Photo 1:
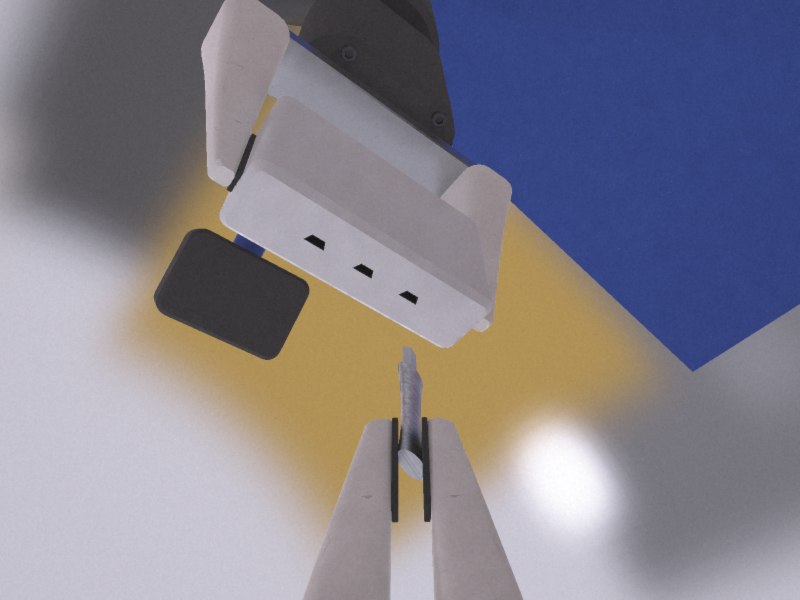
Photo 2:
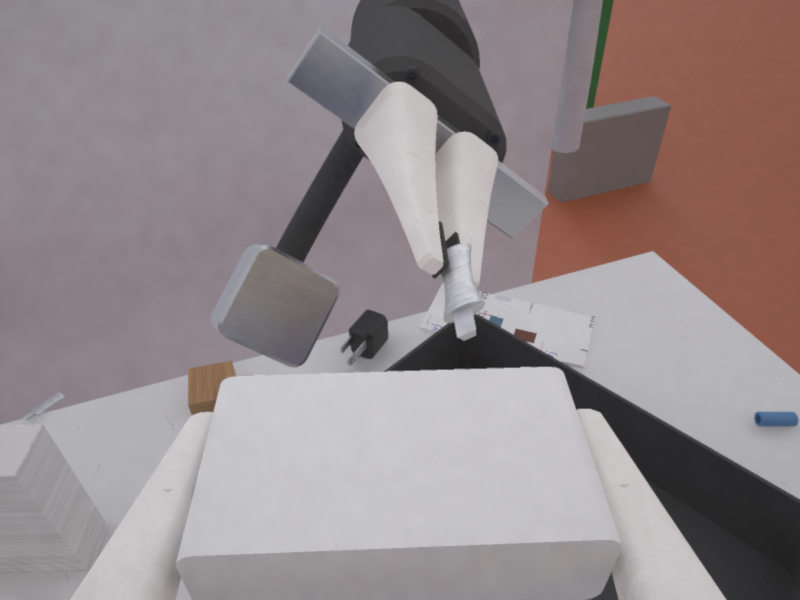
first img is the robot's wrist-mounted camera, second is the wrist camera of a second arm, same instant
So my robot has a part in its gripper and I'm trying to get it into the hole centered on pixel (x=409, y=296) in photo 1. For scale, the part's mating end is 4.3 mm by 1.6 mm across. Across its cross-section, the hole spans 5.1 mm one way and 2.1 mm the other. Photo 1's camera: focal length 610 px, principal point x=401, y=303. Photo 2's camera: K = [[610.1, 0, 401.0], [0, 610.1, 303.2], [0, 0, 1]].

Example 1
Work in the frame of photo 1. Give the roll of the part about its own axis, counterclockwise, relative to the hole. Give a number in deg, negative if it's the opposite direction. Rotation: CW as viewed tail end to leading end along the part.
-30
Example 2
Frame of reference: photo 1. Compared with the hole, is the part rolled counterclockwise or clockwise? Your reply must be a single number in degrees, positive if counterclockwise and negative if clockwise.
-30
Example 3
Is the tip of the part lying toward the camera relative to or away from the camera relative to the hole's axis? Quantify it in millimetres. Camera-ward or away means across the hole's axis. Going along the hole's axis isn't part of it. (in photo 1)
Away, 4.8 mm
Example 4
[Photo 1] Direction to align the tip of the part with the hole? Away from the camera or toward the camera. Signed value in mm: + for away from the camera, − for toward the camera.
-4.8
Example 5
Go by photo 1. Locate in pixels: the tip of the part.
x=410, y=352
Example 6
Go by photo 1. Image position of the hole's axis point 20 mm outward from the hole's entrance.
x=410, y=359
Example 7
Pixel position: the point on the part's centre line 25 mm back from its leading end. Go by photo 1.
x=411, y=446
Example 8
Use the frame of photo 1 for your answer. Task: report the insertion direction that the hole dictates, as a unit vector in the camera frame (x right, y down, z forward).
[0.00, -0.63, 0.77]
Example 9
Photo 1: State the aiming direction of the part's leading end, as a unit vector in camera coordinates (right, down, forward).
[0.00, -0.63, 0.77]
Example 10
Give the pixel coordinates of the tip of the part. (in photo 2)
x=468, y=335
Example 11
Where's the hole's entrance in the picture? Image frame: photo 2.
x=460, y=397
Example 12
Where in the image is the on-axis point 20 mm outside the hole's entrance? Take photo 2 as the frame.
x=449, y=327
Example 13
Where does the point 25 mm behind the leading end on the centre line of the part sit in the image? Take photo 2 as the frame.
x=454, y=263
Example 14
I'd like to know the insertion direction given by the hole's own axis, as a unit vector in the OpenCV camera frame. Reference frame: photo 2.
[0.04, 0.64, -0.76]
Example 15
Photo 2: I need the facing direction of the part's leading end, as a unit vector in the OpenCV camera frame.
[0.04, 0.64, -0.76]
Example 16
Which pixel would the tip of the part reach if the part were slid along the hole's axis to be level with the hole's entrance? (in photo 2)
x=476, y=382
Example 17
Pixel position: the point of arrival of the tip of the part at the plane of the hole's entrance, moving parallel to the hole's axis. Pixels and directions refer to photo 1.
x=409, y=313
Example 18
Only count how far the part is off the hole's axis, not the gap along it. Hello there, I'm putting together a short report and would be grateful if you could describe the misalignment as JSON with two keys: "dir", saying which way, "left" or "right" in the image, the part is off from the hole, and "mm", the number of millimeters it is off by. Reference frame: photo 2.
{"dir": "right", "mm": 3.5}
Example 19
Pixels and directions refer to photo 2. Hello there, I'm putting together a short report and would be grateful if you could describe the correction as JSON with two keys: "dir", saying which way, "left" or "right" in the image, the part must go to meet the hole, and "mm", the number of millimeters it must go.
{"dir": "left", "mm": 3.5}
